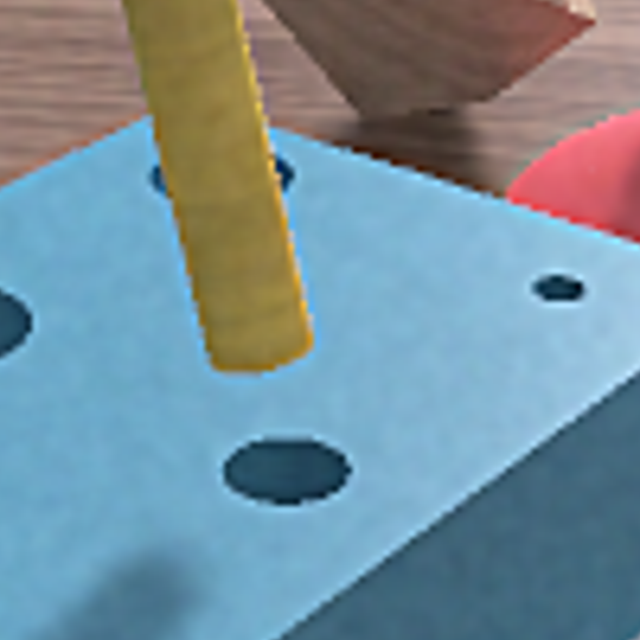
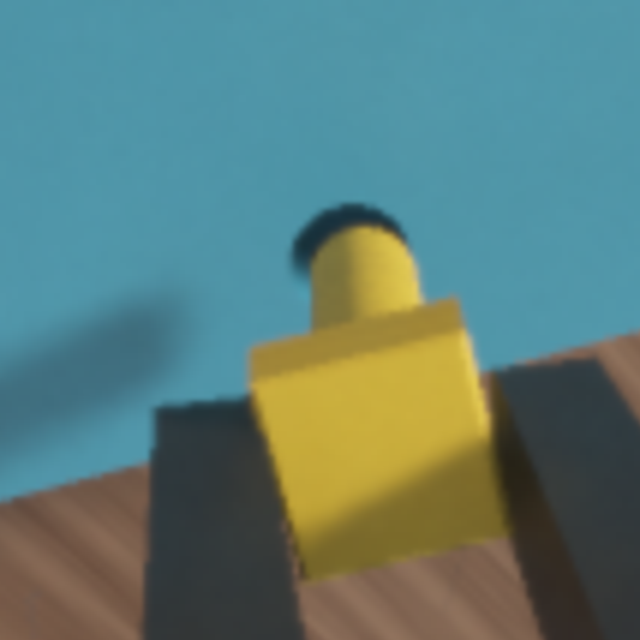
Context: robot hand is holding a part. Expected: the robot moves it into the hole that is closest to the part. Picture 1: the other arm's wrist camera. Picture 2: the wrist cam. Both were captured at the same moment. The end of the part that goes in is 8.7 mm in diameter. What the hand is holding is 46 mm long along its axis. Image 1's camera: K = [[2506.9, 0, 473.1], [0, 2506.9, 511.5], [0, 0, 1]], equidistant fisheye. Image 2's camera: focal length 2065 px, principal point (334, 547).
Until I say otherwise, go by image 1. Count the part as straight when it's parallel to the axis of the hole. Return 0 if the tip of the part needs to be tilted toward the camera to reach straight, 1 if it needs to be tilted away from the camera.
1
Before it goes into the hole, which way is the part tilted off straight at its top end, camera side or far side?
Far side
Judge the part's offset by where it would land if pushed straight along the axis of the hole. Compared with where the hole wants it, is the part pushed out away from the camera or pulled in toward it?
Pushed out
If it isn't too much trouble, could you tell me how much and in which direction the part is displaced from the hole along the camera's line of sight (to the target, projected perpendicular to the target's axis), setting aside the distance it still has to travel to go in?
2.1 mm away from the camera
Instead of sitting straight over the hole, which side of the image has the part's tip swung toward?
Right
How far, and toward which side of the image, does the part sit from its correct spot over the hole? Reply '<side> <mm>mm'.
left 1.9mm
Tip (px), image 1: (261, 351)
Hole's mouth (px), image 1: (286, 470)
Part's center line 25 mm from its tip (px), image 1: (193, 60)
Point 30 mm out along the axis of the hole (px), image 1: (284, 134)
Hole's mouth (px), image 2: (349, 260)
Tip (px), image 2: (362, 280)
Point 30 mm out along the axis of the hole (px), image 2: (400, 429)
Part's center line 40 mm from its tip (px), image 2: (379, 433)
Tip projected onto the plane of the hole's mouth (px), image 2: (347, 230)
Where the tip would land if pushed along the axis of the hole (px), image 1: (263, 457)
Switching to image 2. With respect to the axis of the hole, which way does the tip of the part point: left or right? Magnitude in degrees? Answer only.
Right, 3°
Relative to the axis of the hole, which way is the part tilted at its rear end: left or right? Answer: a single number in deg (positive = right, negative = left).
-3
